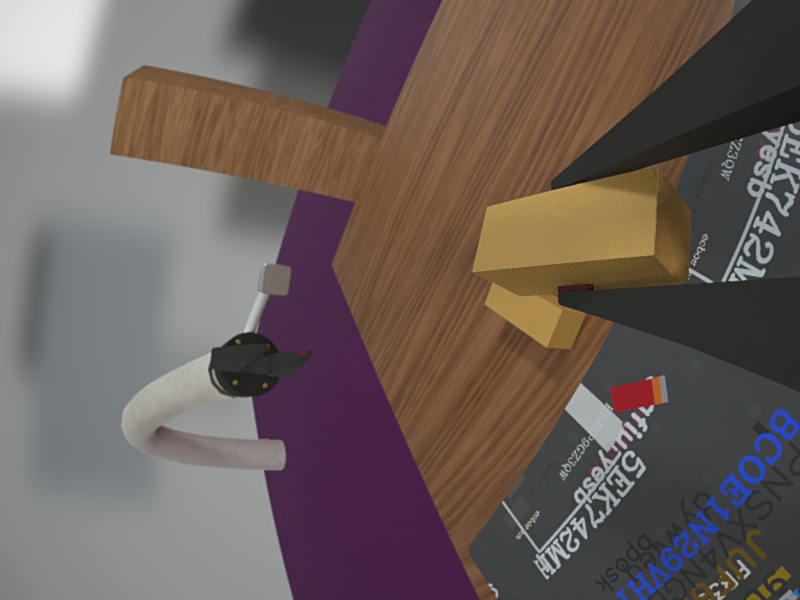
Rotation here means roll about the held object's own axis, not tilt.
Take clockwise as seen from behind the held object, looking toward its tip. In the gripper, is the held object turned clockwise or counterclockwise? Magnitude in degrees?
19.7 deg clockwise
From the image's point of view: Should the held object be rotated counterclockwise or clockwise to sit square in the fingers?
counterclockwise
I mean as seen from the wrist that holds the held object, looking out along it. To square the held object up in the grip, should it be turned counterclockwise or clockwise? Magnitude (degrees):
19.7 deg counterclockwise
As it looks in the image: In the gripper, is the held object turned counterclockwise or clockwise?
clockwise
